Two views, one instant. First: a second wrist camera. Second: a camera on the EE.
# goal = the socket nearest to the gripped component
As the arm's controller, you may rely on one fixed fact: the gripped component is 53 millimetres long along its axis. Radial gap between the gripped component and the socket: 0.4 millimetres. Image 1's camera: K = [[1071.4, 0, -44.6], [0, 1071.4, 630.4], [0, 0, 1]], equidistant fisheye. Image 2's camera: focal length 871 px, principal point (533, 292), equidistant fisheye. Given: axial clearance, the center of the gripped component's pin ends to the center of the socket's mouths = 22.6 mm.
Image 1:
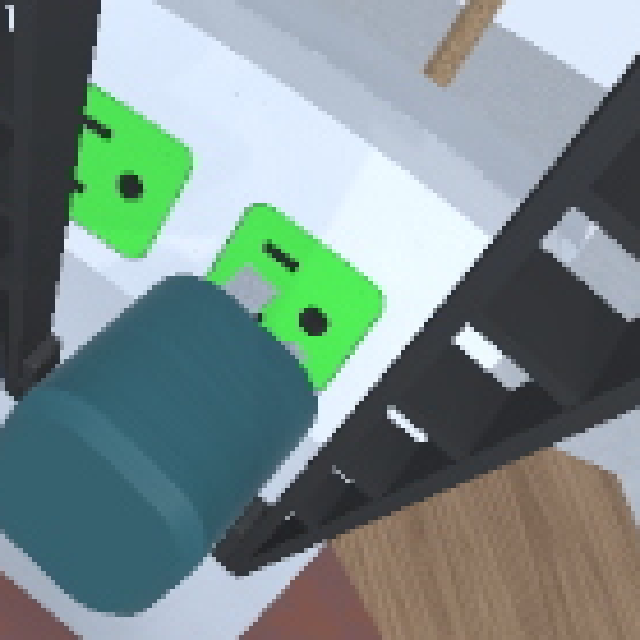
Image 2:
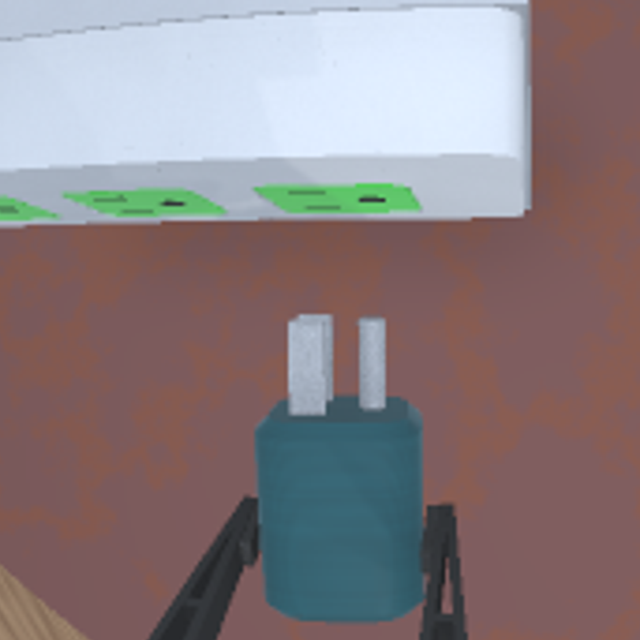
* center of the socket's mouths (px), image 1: (286, 301)
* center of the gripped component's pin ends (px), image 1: (265, 326)
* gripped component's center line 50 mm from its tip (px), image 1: (85, 508)
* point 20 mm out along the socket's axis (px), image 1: (243, 341)
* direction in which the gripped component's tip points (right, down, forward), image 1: [0.63, -0.63, 0.46]
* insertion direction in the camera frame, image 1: [0.58, -0.56, 0.59]
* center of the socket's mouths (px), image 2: (340, 200)
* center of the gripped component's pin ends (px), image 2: (339, 317)
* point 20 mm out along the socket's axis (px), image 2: (337, 305)
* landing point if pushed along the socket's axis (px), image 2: (342, 193)
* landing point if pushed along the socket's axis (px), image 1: (312, 281)
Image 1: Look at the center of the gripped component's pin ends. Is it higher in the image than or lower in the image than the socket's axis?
higher
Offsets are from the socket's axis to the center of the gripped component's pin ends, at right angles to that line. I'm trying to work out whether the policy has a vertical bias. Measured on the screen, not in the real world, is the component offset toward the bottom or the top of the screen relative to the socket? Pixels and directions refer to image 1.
Top
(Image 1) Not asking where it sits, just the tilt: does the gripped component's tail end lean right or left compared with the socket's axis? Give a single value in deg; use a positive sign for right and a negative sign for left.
-3.6
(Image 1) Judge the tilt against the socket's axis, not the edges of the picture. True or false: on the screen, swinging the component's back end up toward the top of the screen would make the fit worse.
False
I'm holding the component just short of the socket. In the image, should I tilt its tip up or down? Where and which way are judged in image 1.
Down
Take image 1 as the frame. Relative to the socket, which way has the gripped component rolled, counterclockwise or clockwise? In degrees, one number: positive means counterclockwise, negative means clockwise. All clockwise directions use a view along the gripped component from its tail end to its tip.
-7.5
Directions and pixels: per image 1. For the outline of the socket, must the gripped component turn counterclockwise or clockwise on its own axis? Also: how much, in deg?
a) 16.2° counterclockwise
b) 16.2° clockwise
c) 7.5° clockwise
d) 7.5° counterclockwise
d
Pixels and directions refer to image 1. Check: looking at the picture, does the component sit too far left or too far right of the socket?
Too far right
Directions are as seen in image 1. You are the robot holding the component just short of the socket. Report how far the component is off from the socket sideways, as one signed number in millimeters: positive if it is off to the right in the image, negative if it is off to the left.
+4.0 mm
